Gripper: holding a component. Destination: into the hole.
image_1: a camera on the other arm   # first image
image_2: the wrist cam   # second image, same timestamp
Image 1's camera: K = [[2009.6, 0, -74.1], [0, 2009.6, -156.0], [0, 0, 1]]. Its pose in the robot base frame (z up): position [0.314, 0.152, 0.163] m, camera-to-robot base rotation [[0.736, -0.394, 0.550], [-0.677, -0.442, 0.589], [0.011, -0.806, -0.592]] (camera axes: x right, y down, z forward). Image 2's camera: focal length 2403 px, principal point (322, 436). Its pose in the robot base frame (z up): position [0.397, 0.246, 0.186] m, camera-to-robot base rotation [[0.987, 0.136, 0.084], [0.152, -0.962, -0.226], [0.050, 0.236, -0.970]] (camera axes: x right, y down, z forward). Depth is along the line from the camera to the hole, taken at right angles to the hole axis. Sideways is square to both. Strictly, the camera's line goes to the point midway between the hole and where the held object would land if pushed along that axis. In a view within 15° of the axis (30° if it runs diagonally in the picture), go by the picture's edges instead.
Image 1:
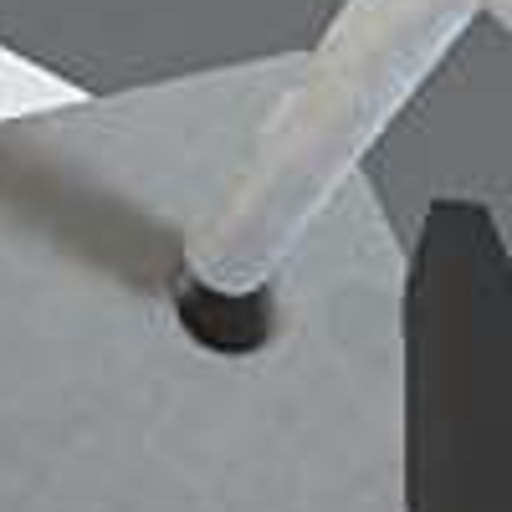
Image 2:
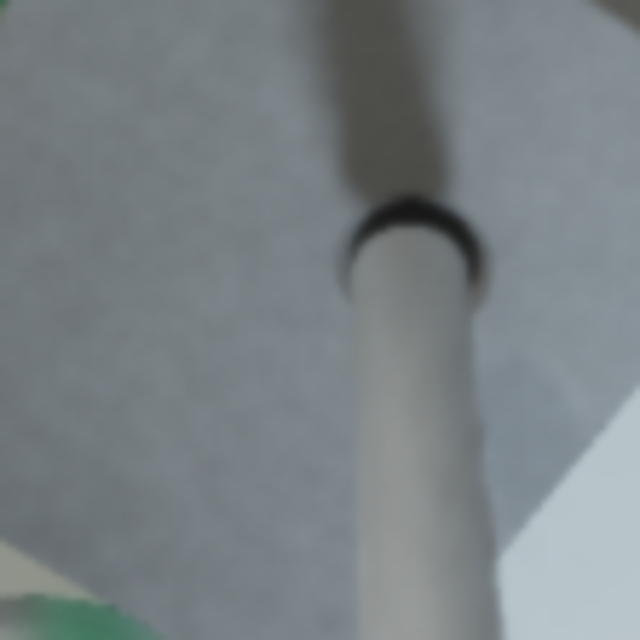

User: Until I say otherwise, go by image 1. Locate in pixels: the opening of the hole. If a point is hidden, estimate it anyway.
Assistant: (227, 301)

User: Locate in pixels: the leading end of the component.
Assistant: (222, 258)

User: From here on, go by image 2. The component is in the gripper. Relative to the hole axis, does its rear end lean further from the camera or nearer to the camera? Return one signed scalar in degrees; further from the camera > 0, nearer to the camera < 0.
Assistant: 1

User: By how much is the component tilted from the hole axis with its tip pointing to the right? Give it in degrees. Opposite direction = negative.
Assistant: -8

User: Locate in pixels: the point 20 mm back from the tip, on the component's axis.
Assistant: (419, 437)

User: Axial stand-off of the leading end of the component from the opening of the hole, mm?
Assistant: 5.5 mm

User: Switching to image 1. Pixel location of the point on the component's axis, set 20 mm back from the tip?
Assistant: (309, 142)

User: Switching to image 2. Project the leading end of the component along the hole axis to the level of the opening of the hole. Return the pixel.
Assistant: (416, 236)

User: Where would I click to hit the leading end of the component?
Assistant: (408, 272)

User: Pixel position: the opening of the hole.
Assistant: (413, 266)

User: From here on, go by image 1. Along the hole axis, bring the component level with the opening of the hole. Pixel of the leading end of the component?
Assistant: (208, 283)

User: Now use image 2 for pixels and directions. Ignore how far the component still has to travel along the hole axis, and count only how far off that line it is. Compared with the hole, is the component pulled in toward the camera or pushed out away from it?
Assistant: Pulled in

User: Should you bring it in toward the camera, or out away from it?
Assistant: Out away from it

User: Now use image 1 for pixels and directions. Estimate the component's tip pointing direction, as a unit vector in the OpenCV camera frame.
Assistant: [-0.23, 0.62, 0.75]
